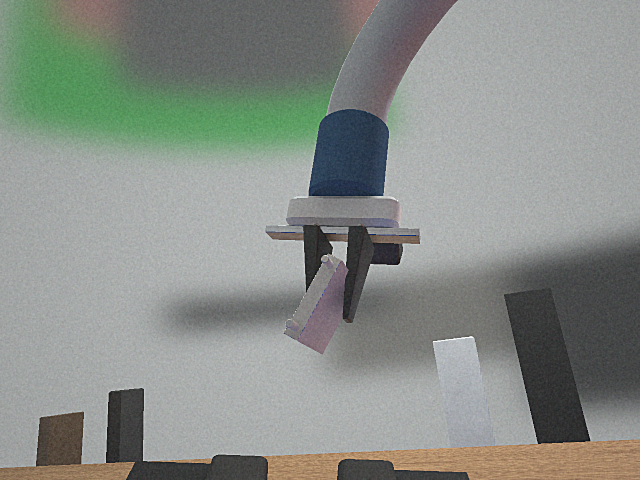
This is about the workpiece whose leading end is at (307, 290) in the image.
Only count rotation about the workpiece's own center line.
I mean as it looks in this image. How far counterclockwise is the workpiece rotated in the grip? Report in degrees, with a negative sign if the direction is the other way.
-22.0
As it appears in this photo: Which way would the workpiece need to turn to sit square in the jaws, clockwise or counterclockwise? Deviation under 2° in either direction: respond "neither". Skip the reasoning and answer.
Counterclockwise
